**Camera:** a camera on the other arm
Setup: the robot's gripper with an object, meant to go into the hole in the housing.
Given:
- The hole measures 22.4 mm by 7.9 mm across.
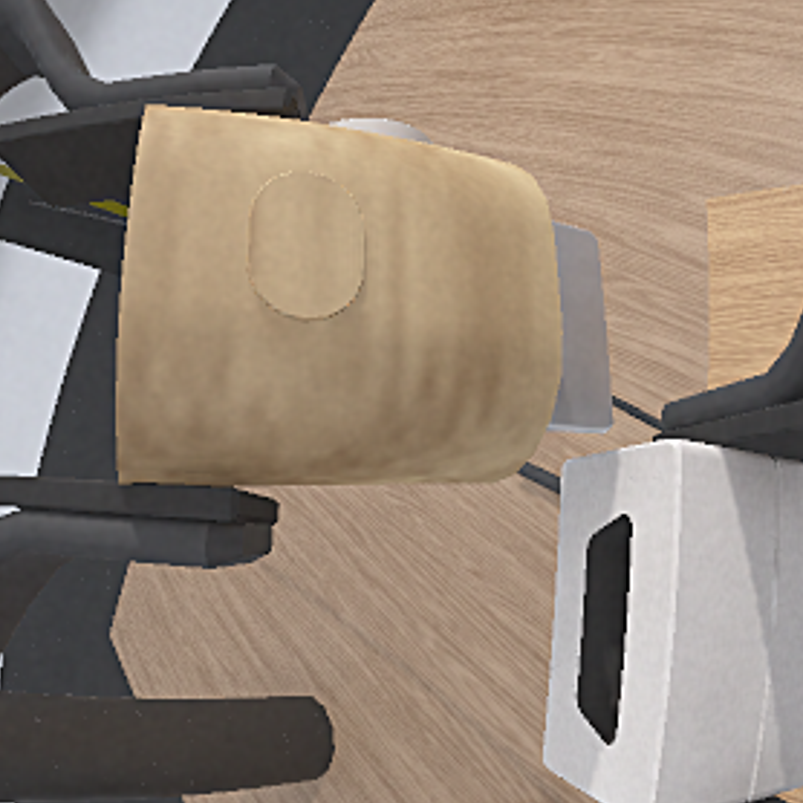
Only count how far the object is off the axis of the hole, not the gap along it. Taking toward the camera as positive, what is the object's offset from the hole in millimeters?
-4 mm
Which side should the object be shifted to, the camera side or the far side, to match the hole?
The camera side, 4 mm.
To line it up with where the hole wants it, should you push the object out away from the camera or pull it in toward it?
Pull in
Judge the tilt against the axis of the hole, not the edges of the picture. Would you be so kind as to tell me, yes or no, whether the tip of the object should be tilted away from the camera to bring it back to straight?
No
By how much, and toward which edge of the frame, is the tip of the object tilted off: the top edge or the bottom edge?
5° toward the top edge
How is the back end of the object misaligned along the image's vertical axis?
Tilted down
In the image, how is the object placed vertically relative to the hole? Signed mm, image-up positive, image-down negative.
+29 mm
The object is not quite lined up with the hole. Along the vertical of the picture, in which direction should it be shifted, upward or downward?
Downward
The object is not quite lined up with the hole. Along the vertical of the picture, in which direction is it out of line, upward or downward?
Upward
